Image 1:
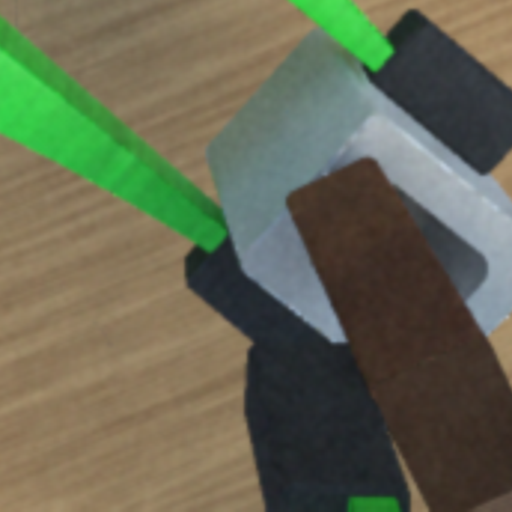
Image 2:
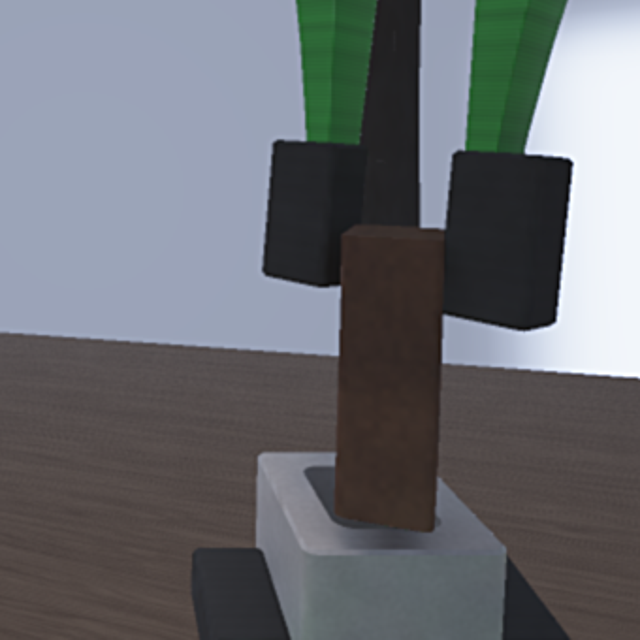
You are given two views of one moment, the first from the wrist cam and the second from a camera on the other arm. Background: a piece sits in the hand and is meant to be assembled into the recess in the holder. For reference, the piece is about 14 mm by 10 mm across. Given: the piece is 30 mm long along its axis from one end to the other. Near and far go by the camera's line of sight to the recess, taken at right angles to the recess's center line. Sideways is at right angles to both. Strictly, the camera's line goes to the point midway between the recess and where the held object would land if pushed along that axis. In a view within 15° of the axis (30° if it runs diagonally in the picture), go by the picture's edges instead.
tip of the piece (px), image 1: [354, 231]
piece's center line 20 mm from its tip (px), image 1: [419, 352]
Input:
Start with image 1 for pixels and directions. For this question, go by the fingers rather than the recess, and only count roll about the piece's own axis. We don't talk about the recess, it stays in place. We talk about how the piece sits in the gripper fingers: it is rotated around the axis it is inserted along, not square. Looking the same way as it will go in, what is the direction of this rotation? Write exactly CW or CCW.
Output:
CCW
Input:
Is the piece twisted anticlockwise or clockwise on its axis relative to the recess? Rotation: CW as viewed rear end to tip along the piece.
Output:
clockwise
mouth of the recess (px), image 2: [367, 494]
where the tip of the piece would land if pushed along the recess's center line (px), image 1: [347, 216]
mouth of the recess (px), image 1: [399, 263]
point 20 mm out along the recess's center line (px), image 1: [462, 378]
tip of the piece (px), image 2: [387, 500]
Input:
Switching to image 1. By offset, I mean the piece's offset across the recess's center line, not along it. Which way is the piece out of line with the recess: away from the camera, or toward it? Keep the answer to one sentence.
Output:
It is out of line toward the camera.
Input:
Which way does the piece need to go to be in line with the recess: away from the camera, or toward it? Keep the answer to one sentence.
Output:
It needs to go away from the camera.
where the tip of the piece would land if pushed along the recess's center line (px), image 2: [386, 526]
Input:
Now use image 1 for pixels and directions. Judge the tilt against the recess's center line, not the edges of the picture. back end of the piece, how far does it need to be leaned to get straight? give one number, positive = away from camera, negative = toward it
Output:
-3°
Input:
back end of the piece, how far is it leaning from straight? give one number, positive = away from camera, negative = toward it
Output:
+3°
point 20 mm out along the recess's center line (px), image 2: [373, 333]
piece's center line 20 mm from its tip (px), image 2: [393, 322]
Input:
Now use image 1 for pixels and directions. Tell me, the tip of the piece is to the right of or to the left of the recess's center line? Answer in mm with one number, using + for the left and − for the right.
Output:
2.4
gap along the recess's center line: 3.1 mm
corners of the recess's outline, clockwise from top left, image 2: [299, 465], [394, 465], [448, 529], [336, 529]
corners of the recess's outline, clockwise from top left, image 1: [380, 172], [498, 267], [417, 353], [299, 260]
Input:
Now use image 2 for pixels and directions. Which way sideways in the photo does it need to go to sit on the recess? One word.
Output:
left
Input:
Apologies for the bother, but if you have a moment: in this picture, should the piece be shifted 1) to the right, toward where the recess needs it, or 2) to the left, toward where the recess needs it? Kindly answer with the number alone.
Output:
2
